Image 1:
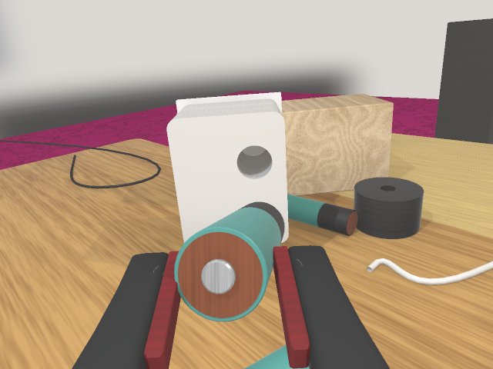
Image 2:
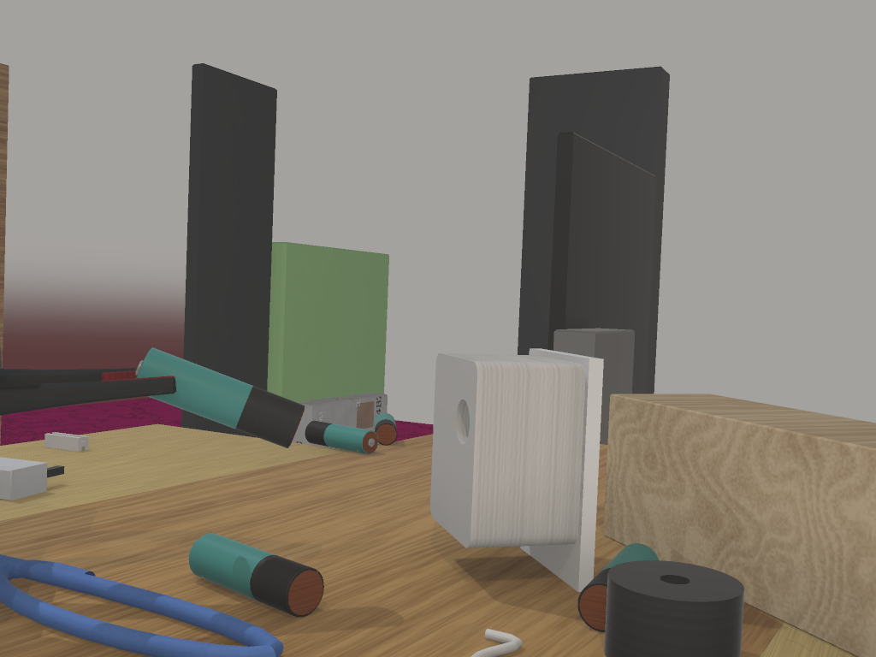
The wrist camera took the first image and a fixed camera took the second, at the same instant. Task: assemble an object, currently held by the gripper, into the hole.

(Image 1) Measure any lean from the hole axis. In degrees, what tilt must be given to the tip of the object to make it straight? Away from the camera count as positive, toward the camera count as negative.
-20°
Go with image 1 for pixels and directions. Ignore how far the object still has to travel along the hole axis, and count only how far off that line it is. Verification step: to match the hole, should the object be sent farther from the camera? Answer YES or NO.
NO
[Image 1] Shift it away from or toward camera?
Toward
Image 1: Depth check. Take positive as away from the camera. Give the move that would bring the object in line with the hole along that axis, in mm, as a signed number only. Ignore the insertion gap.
-2
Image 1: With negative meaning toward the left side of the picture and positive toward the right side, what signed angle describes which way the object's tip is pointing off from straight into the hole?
+7°
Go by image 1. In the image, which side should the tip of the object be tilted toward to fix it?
Left
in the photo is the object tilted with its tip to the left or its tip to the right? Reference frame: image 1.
right
